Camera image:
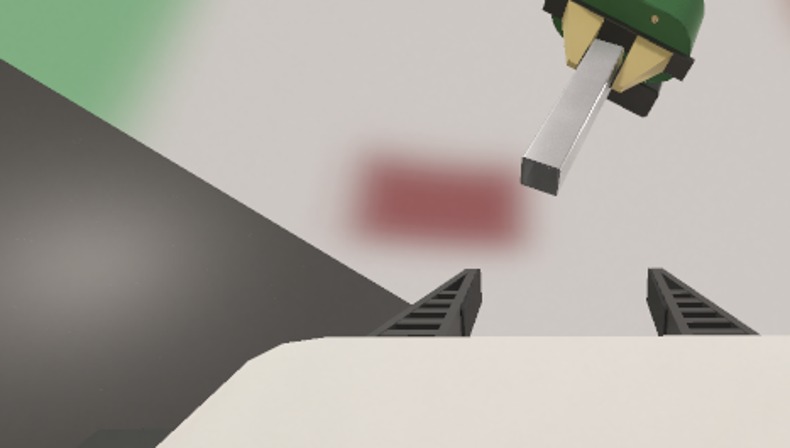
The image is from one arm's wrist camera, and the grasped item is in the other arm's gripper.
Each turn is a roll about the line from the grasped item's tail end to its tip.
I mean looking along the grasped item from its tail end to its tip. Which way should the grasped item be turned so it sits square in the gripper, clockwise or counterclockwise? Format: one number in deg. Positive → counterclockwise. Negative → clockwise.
12
